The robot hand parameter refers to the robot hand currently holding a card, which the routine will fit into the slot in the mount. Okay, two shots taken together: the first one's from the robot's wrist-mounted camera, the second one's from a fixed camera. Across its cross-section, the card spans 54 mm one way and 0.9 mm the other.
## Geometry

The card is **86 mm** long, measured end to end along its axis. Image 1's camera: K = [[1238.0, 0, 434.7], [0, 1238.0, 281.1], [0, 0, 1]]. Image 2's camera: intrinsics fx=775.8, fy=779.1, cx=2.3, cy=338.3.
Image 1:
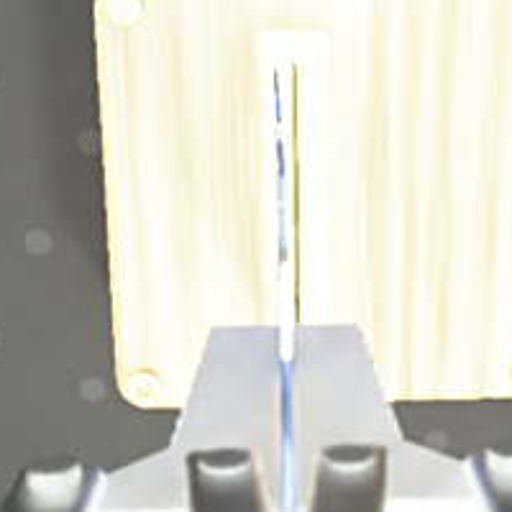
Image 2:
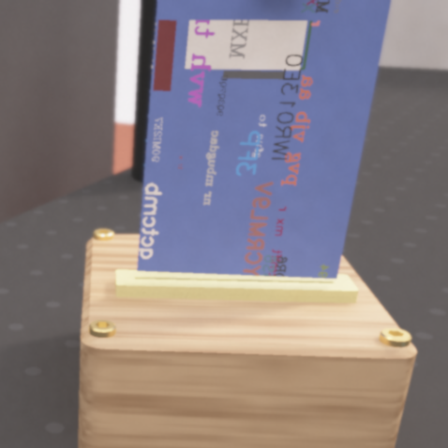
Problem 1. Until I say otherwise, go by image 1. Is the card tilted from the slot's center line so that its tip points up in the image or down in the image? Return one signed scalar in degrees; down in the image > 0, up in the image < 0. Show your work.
Tip at [278, 214]
50 mm back along its center line: [282, 303]
If it were straight, that would be at [278, 297]
The difference has a component of 6.3 px down in the image
At about 6.62 px/mm, that's 6.3 / 6.62 = 1.0 mm
Its back end leans asin(1.0 / 50) = 1° that way, so its tip points up in the image
Answer: -1
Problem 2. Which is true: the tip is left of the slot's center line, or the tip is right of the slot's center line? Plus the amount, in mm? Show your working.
Tip at [278, 214], slot at [295, 211]
Gap along the axis ≈ 2.7 mm
Pushed straight in, it lands at [278, 211]
Its miss has a component of 17.7 px left
Scale that way ≈ 5.46 px/mm
Offset = 17.7 / 5.46 = 3.2 mm
Answer: 3.2 mm left
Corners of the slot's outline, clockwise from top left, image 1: [289, 67], [297, 67], [301, 345], [294, 345]
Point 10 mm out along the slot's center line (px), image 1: [296, 224]
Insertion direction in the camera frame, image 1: [-0.12, -0.29, 0.95]
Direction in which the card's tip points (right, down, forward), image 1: [-0.13, -0.31, 0.94]
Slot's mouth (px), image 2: [232, 279]
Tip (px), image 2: [235, 275]
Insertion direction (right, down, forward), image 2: [0.02, 0.90, 0.44]
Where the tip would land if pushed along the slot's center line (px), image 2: [234, 284]
